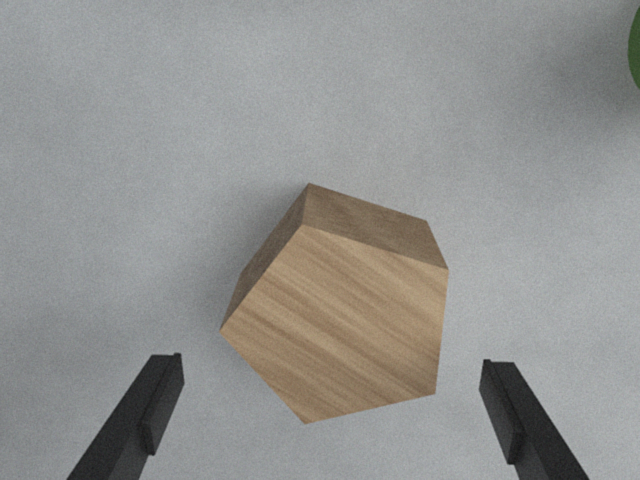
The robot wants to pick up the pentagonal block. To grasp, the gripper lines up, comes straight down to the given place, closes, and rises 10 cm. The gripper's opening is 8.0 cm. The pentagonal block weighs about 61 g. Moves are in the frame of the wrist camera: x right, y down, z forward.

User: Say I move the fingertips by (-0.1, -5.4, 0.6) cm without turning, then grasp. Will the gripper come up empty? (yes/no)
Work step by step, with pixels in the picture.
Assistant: Open fingertips: (184, 172) and (469, 175)
Their height above the table: 1.7 cm
Way in: clear.
Between the pads: nothing. They close 0.3 cm to the side of it.
Answer: yes

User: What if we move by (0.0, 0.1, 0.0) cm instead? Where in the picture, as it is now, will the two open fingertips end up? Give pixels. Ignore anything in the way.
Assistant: (183, 371) and (480, 378)

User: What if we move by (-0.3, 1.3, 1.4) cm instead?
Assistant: (185, 399) and (454, 405)

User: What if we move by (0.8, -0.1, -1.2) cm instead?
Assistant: (203, 375) and (528, 382)

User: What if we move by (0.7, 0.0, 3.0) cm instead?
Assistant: (228, 345) and (473, 350)
